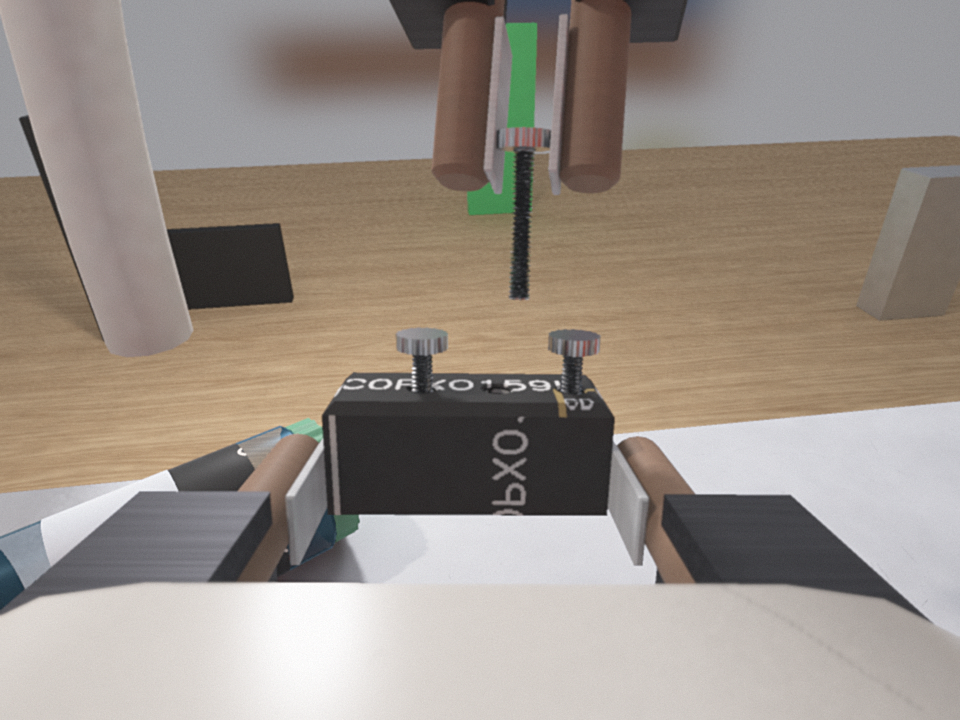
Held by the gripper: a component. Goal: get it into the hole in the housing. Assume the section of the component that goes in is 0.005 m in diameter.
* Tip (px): x=519, y=298
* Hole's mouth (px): x=497, y=388
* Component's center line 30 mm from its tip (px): x=524, y=158
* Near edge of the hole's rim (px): x=496, y=393
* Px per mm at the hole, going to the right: 4.2
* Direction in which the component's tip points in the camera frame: [-0.02, 0.97, 0.24]
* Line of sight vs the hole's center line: 71°
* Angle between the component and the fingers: 17°
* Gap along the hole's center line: 21.6 mm
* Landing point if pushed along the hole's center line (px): x=516, y=390
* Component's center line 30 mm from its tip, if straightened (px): x=523, y=157
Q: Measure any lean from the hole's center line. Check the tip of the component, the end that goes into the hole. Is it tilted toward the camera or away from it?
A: Toward the camera
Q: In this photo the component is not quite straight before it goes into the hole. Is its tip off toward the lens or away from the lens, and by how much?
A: Toward the lens, 2°
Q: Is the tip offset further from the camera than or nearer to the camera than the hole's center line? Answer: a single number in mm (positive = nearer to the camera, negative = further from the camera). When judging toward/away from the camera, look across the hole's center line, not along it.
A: 0.8
